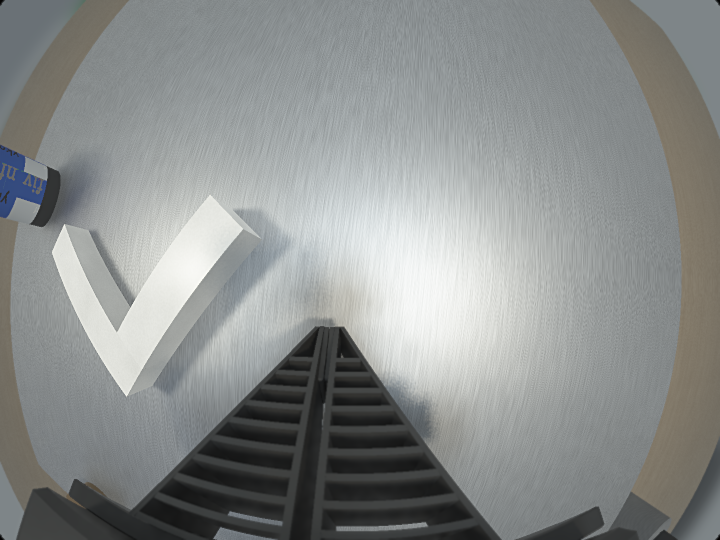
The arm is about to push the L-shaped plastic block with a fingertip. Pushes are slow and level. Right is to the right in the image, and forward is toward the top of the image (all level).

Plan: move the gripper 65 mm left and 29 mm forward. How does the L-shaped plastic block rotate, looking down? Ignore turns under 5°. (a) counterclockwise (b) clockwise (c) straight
a

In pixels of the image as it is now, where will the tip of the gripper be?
(177, 260)

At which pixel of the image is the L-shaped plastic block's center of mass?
(127, 296)

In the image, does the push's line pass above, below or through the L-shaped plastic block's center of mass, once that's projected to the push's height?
Above it
